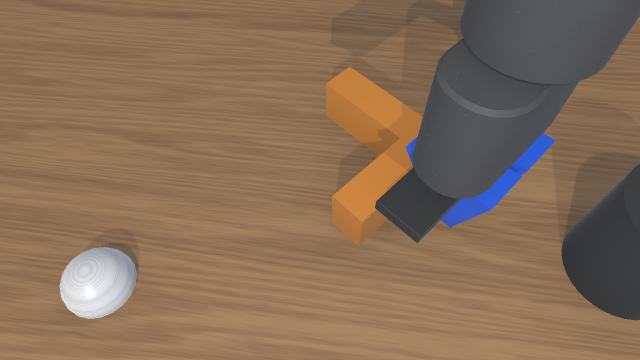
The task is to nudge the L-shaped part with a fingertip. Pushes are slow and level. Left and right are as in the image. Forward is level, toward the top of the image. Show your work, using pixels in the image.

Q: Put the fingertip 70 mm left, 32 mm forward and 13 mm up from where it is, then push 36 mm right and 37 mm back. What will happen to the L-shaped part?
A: Center of mass: (382, 150)
Path: (314, 147) to (386, 207)
Looking along the push, its line passes 29 mm right of the center of mass.
Pushing on the right turns it counterclockwise.
Answer: It slides, and turns counterclockwise by about 30° (seen from above).
